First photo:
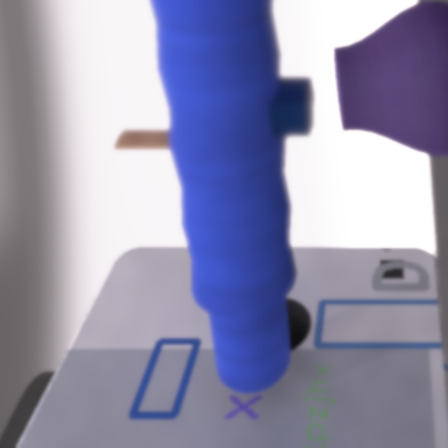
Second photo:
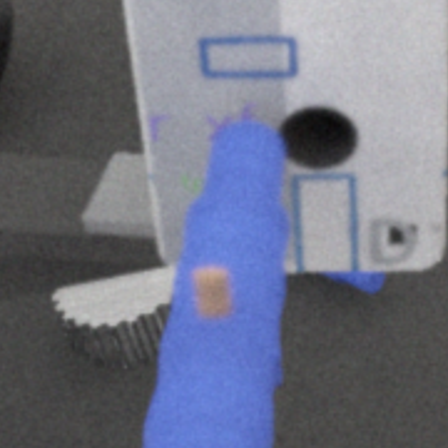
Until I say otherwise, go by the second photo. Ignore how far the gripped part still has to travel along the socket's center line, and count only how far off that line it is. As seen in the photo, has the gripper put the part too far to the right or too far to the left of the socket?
It has put it too far to the left.

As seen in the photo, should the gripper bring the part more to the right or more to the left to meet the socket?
It should bring it more to the right.
